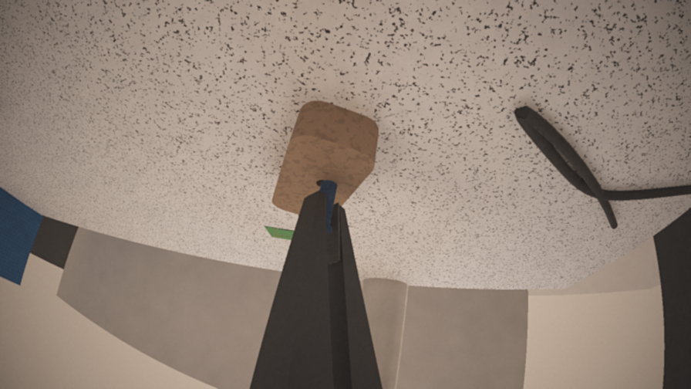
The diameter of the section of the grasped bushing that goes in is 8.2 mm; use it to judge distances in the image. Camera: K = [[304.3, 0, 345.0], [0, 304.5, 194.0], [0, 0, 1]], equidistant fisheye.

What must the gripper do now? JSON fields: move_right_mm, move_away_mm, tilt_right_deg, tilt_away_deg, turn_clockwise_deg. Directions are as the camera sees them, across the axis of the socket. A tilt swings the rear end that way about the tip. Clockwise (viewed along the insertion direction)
{"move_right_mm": -2.4, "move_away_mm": 3.3, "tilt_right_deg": 0, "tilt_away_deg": 0, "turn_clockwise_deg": 0}
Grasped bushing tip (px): (329, 184)
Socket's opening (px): (324, 184)
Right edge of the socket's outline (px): (332, 186)
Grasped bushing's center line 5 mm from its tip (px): (327, 193)
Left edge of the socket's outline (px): (316, 182)
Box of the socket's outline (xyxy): [316, 179, 332, 188]
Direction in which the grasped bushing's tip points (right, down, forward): [0.16, -0.87, 0.46]
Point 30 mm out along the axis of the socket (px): (312, 240)
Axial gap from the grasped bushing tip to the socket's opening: 1.3 mm
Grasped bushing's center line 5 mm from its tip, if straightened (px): (327, 193)
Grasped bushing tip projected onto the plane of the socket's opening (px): (329, 182)
